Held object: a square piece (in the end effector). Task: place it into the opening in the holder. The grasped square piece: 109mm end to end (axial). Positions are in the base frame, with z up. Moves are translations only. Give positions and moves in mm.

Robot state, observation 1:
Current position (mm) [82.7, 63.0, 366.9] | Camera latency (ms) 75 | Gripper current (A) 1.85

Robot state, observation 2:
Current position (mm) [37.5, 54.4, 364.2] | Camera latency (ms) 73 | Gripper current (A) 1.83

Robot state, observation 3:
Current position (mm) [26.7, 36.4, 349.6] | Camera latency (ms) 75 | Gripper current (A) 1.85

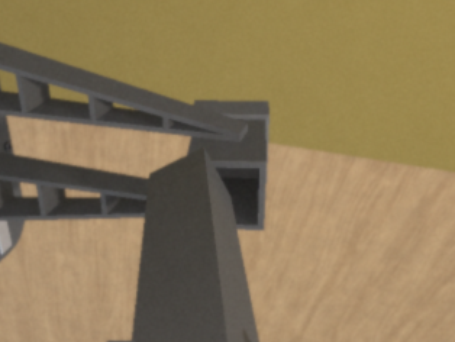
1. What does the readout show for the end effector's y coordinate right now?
36.4

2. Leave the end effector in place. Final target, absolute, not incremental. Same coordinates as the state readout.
[26.7, 36.4, 349.6]
